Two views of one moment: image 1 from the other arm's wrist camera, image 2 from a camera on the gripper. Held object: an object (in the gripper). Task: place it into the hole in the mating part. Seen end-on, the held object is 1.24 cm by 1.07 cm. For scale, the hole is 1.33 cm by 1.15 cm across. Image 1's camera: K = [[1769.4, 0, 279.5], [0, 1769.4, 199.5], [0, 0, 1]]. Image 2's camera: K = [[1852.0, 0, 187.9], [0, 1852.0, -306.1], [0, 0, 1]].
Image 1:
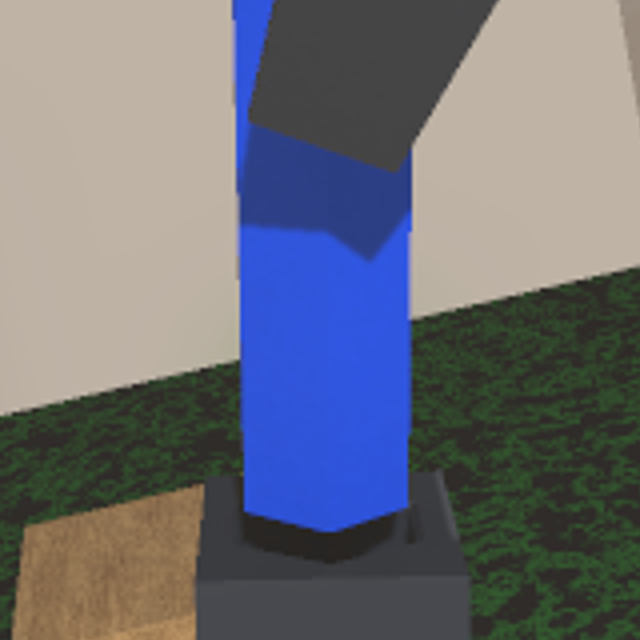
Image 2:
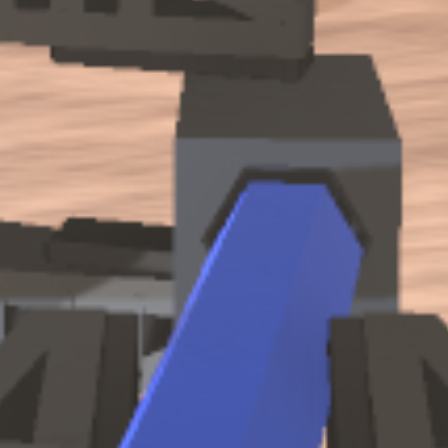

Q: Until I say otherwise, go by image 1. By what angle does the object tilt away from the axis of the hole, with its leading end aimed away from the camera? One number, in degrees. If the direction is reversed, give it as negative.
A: 8
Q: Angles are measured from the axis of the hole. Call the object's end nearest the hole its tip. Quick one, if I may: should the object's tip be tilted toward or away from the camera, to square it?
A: Toward
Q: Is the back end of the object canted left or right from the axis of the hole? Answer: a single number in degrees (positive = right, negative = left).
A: 1
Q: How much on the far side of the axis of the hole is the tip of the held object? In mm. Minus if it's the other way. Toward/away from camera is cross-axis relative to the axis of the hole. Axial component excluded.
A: 0.0
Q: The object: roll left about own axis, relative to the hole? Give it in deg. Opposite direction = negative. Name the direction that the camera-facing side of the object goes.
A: -2
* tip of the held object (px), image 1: [323, 487]
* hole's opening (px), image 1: [327, 521]
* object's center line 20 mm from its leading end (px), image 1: [321, 204]
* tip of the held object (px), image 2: [287, 247]
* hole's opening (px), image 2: [287, 241]
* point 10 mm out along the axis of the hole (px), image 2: [290, 279]
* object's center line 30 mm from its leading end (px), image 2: [240, 386]
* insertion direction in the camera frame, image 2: [0.03, -0.01, 1.00]
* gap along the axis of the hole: 2.5 mm
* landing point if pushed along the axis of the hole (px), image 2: [286, 238]
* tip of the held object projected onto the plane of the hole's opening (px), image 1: [324, 522]
